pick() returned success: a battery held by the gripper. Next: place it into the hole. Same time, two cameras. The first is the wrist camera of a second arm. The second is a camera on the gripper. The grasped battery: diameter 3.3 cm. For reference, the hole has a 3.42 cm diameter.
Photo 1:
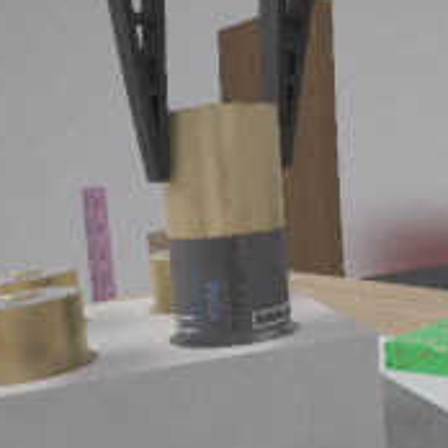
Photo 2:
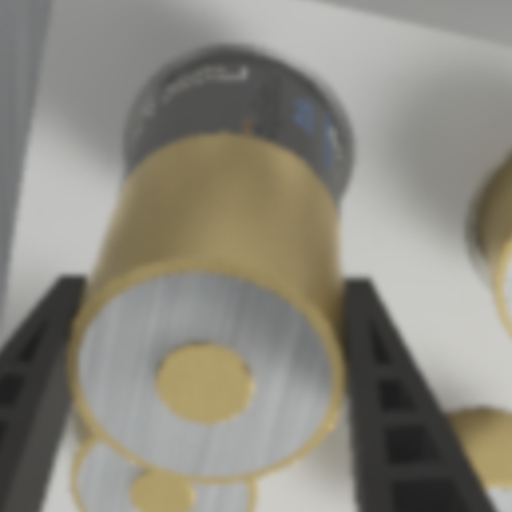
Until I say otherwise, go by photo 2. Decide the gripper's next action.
It's lined up and straight, so push it straight in.

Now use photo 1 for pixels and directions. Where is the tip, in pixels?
(234, 324)

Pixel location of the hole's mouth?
(234, 332)

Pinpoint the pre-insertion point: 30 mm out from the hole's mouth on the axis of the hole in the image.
(225, 227)

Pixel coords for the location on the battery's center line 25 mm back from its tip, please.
(226, 237)

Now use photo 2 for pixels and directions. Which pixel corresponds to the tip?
(237, 158)

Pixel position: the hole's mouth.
(238, 153)

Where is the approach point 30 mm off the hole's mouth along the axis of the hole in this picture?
(225, 243)

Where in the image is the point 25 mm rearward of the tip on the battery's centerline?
(226, 233)

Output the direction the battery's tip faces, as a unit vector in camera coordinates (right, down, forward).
[0.00, -0.33, 0.94]

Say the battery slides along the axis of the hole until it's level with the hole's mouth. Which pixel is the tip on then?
(238, 153)

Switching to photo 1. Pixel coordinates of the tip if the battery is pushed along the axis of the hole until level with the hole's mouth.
(234, 332)
